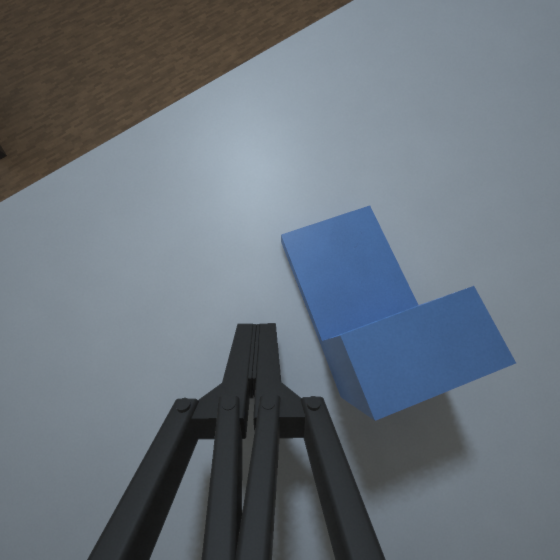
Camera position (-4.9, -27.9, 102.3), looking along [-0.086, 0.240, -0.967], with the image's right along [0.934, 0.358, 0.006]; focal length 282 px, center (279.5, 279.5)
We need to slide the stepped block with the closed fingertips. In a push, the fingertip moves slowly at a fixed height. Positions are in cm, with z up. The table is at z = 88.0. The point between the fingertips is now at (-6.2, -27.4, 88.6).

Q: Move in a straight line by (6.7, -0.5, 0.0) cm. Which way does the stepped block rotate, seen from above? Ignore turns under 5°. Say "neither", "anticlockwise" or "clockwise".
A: anticlockwise

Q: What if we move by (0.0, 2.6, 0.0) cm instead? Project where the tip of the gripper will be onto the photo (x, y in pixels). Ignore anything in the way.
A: (277, 283)
